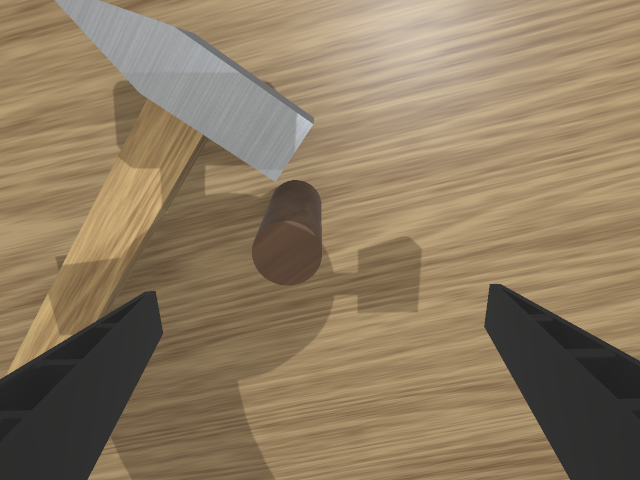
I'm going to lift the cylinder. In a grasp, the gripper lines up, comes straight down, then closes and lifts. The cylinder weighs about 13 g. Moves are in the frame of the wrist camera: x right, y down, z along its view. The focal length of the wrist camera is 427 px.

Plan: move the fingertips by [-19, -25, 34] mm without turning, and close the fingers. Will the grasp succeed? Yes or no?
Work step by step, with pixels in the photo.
Open fingertips: [143, 231] and [402, 225]
Their height above the table: 27 mm
Way in: clear.
The fingers overlap it by 28 mm from their tips.
Width at the pads: 22 mm
Once gripped, the pads press on it head-on.
Weight: about 13 g
Center of mass: [292, 225], 2 mm horizontally from the middle of where it's gripped
The pads can hold that.
Answer: Yes

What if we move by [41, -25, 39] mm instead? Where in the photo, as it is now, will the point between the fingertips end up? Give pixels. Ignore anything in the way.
[425, 228]

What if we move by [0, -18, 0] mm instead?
[322, 250]
